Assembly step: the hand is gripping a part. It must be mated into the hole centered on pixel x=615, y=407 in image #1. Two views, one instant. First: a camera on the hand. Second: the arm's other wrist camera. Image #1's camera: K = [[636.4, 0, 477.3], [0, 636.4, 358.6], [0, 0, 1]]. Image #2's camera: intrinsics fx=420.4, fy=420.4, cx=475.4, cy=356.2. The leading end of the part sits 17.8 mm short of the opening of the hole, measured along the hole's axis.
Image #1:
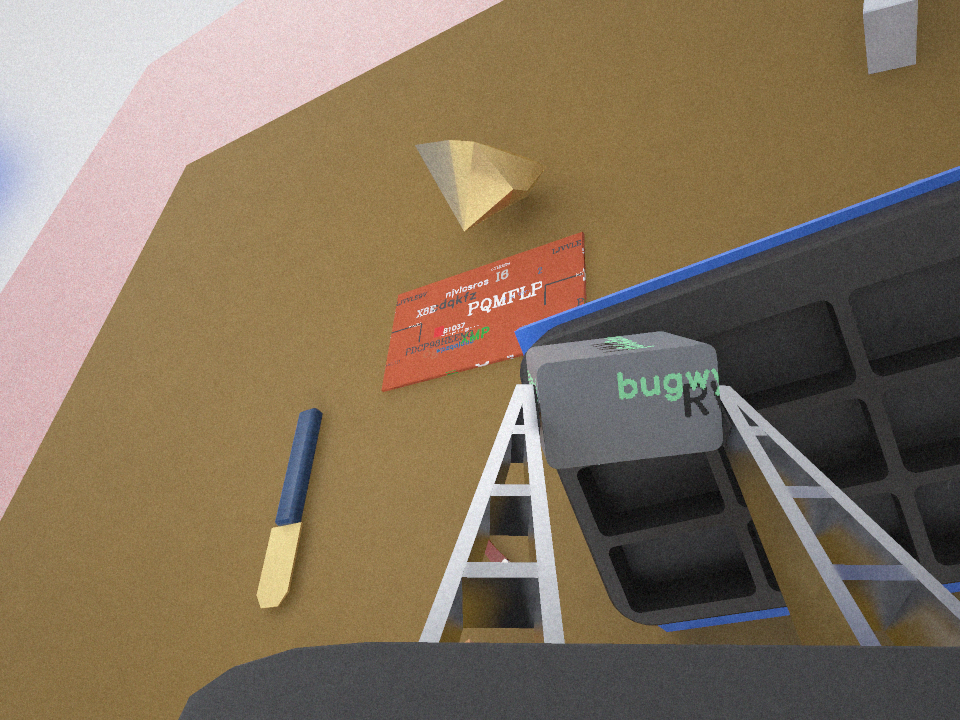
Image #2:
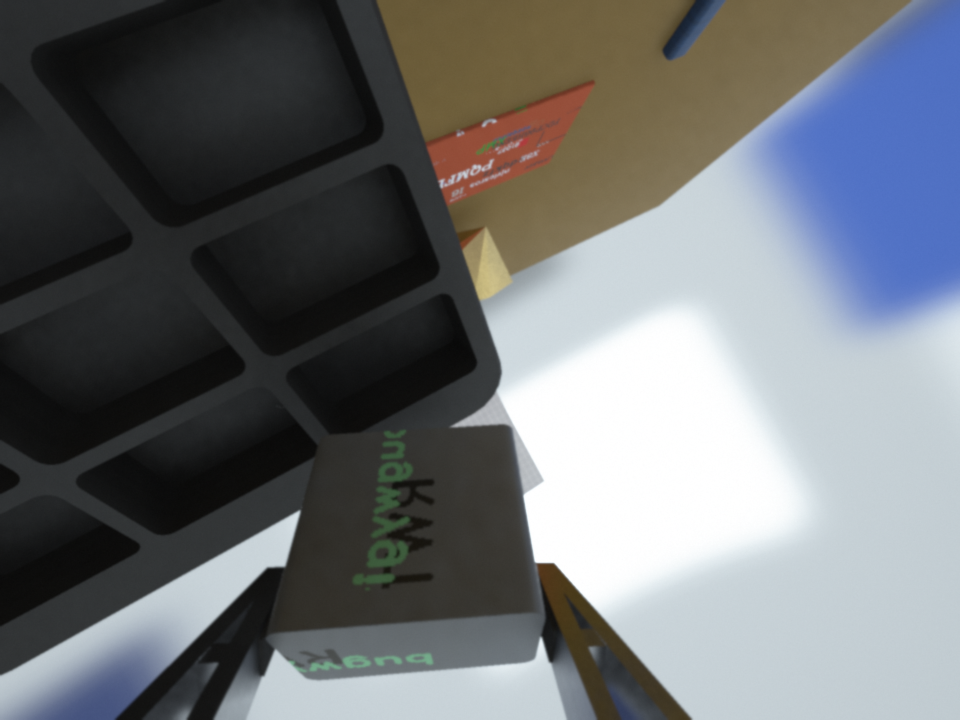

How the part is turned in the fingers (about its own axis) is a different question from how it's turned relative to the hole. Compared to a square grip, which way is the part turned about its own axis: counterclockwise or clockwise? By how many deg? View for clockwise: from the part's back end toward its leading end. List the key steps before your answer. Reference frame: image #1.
Across its leading end, its midline runs from [529, 391] to [673, 373]
Square in the fingers, that would run from [529, 382] to [673, 382]
So it's rolled about 7° counterclockwise
=> counterclockwise, 7°
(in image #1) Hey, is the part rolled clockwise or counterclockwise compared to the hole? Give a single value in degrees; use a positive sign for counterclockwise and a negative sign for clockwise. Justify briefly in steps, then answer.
Across its leading end, its midline runs from [529, 391] to [673, 373]
Matched to the hole, that would run from [534, 409] to [669, 355]
So it's rolled about 15° clockwise
=> -15
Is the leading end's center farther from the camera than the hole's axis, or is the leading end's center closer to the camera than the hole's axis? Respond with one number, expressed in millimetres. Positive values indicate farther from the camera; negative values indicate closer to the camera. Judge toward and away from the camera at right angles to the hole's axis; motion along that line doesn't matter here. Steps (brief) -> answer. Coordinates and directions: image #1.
Image #1: leading end at [601, 382], hole at [615, 407]
Image #2: leading end at [422, 465], hole at [390, 370]
Let g be the gap along the axis, d the offset away from image #1's camera, and s the offset to the right in image #1
s ≈ -6.4 mm
In image #1 it looks -4.7 mm out along the axis: 0.35 g + 0.93 d + 0.04 s = -4.7
In image #2 it looks 20.8 mm out along the axis: 0.58 g - 0.63 d - 0.51 s = 20.8
Solving: g = 17.8 mm, d = -11.5 mm
=> -11.5
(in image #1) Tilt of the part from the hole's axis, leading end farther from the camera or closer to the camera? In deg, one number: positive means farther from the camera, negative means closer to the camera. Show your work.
Leading end at [601, 382]
30 mm back along its center line: [627, 404]
If it were straight, that would be at [580, 422]
The difference has a component of 32.2 px closer to the camera
At about 4.26 px/mm, that's 32.2 / 4.26 = 7.6 mm
Its back end leans asin(7.6 / 30) = 15° that way, so its leading end points farther from the camera
=> +15
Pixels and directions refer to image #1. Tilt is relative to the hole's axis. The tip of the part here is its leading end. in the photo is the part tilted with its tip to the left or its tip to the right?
left
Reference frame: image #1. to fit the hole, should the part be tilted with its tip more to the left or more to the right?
right
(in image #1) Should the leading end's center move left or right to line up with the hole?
right
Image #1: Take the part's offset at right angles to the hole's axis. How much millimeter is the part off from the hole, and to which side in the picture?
6.4 mm to the left
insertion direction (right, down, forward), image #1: [0.33, -0.26, 0.91]
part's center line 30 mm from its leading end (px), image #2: [415, 627]
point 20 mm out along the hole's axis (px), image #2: [416, 426]
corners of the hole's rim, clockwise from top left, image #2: [279, 373], [449, 288], [480, 368], [337, 444]
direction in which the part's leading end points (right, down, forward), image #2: [-0.07, -0.64, 0.76]
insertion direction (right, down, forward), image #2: [-0.40, -0.50, 0.77]
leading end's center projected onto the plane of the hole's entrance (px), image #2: [400, 413]
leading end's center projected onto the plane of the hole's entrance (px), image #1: [610, 364]
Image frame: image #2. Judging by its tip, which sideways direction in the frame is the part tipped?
Right
